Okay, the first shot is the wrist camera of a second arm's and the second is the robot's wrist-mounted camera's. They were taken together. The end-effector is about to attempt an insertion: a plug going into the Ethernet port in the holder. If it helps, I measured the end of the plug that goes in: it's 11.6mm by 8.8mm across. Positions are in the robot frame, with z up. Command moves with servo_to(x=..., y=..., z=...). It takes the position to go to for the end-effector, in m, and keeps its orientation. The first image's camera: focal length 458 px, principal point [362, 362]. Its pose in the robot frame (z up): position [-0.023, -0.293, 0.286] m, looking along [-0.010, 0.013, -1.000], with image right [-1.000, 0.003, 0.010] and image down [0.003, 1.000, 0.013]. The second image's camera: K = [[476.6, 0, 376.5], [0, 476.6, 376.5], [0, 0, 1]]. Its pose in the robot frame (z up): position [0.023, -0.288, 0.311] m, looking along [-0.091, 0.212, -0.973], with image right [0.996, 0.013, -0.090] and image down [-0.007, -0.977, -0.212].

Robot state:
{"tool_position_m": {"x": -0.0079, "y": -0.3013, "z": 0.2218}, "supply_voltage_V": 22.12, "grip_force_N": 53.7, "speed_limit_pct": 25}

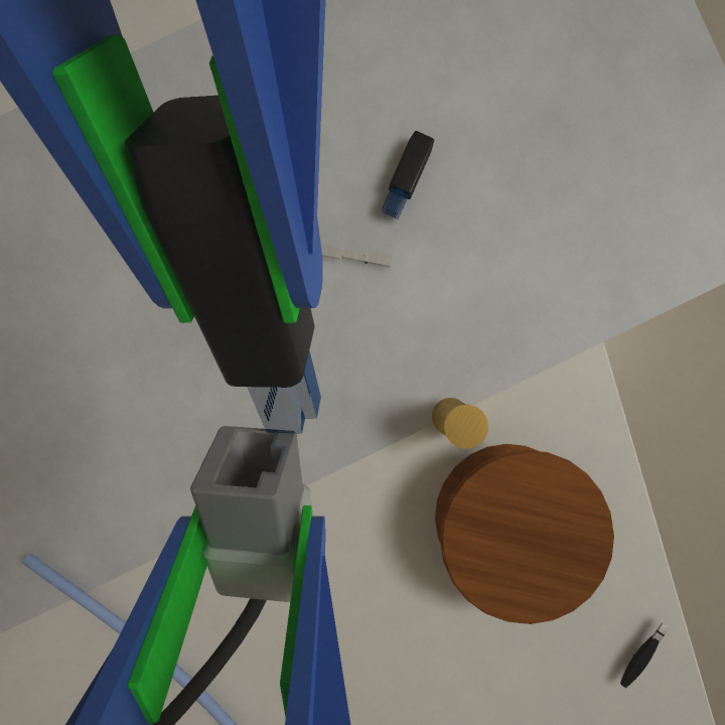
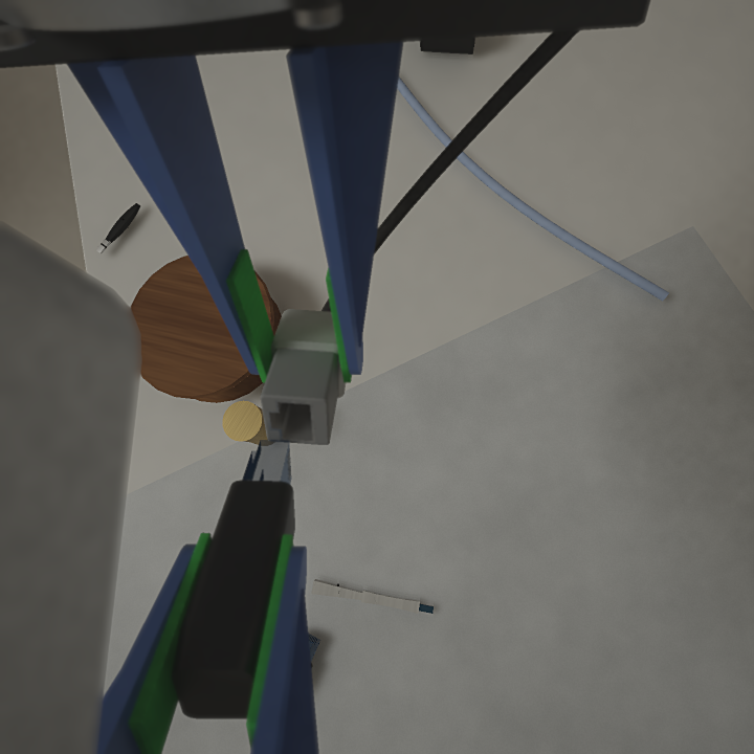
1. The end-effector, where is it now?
{"x": -0.0079, "y": -0.3013, "z": 0.2218}
